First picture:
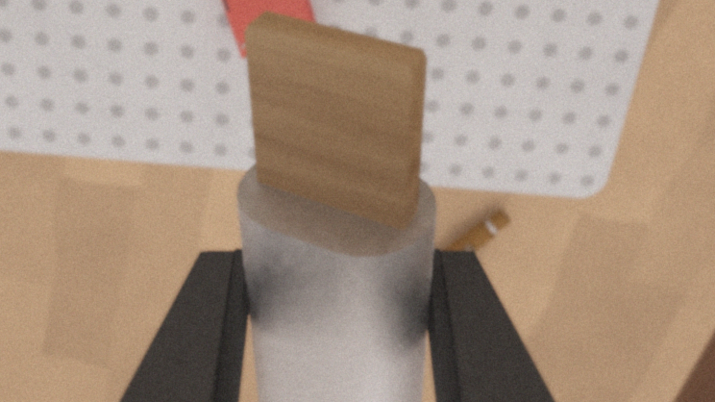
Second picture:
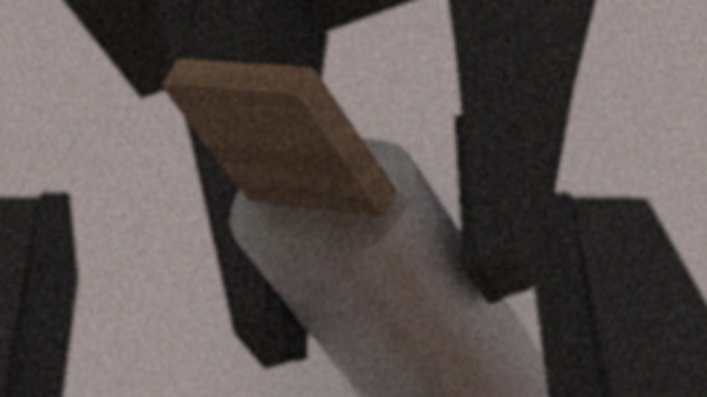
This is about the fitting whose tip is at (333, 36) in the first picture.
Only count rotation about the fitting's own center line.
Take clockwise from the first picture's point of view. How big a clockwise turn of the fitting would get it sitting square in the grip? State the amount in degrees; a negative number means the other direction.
-28
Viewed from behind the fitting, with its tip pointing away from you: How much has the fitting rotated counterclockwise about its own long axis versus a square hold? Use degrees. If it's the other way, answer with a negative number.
28
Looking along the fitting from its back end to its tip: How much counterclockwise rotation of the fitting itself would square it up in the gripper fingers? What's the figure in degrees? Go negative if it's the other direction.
-28
